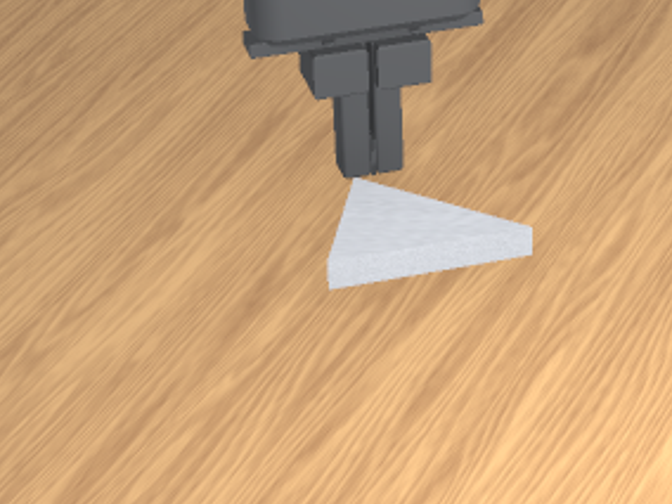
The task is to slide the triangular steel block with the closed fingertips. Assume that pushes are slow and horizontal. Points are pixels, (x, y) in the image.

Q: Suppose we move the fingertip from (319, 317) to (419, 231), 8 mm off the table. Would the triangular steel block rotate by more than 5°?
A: No
